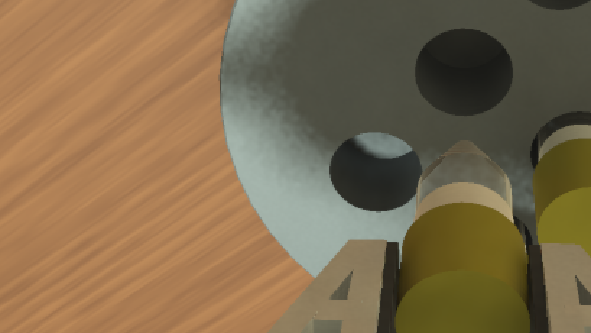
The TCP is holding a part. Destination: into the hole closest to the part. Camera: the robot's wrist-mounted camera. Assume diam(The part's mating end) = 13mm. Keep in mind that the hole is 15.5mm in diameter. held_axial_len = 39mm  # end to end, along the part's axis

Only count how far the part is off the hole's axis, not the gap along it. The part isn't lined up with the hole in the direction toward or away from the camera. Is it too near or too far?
Too far

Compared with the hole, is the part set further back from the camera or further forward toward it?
Further back

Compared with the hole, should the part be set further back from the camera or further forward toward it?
Further forward
